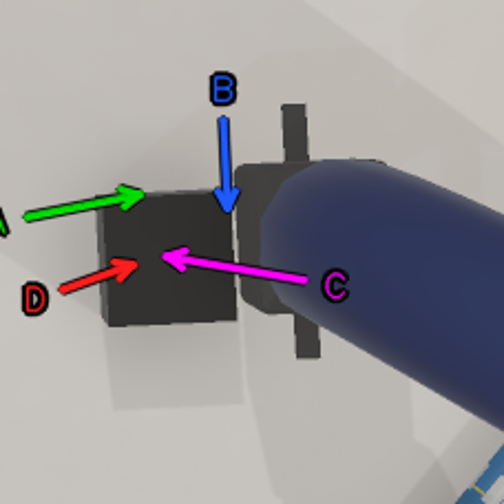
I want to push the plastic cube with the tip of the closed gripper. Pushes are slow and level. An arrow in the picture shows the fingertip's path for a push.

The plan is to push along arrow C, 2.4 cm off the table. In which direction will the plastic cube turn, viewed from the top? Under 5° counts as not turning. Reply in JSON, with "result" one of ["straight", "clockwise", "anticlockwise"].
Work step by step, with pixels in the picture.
The push goes from [304, 280] to [166, 256].
In the picture, it goes mostly left.
The center of mass is at [164, 255].
The push's line passes through the center of mass.
Pushing left, through the center of mass, slides it with almost no turn.
Answer: {"result": "straight"}
